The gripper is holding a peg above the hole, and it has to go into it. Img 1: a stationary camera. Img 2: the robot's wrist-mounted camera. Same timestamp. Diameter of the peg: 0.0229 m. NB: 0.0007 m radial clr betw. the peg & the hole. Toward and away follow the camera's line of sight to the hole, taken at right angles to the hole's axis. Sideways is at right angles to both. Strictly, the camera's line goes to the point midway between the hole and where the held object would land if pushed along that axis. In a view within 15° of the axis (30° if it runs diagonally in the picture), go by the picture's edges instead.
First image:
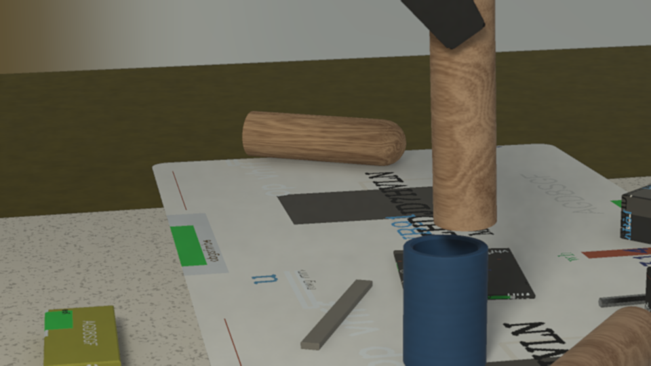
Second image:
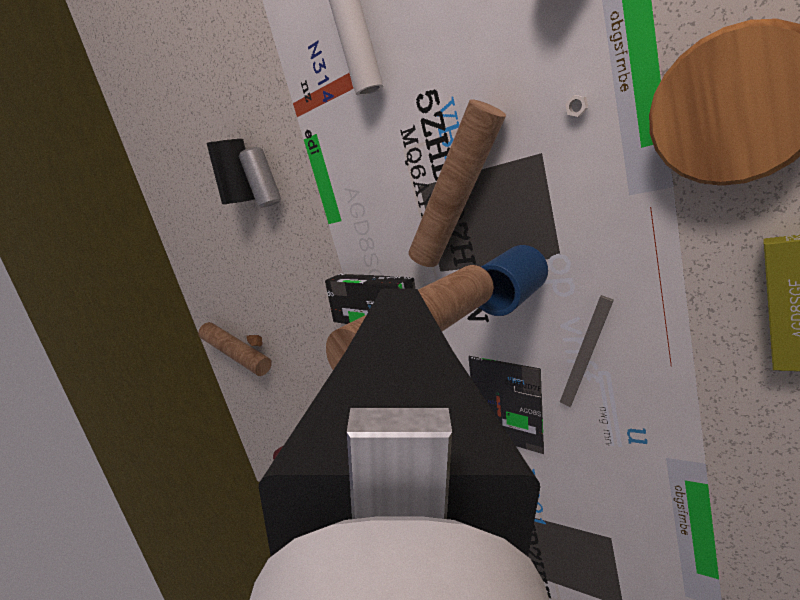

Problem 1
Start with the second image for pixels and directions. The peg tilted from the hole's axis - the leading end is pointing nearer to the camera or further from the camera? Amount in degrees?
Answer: Further, 4°

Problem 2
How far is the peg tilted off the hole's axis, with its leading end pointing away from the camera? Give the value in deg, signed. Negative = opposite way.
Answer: 4

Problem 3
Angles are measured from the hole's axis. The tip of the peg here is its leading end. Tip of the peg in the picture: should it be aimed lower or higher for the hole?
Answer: higher

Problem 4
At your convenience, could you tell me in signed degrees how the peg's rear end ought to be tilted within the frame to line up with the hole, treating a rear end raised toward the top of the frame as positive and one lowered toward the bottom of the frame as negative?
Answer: -2°

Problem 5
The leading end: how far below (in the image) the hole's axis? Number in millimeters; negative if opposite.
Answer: -9

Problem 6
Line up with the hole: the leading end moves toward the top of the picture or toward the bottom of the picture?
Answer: Down

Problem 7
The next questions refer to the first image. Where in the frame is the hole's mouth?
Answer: [445, 245]

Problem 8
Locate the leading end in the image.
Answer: [465, 220]

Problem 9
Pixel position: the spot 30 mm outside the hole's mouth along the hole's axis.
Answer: [446, 166]

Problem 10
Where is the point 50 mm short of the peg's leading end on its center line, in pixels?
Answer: [463, 85]

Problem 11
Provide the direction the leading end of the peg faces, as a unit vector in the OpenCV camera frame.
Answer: [0.04, 0.95, 0.30]

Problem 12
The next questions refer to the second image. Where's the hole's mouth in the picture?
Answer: [493, 290]

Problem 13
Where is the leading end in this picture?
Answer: [474, 285]

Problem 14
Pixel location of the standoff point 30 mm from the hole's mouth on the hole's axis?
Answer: [469, 309]

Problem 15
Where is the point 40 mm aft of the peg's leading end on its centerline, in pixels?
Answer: [438, 306]

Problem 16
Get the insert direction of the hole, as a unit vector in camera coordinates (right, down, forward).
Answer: [0.59, -0.33, 0.74]

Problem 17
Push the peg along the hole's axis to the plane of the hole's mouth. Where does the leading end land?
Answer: [483, 279]

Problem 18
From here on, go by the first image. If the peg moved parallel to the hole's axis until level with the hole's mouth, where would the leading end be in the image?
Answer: [464, 250]

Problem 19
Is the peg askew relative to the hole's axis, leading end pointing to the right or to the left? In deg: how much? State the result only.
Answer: Right, 2°

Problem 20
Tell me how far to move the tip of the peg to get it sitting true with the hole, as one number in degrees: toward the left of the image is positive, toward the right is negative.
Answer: 2°

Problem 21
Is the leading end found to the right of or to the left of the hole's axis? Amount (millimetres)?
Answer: Right, 7 mm
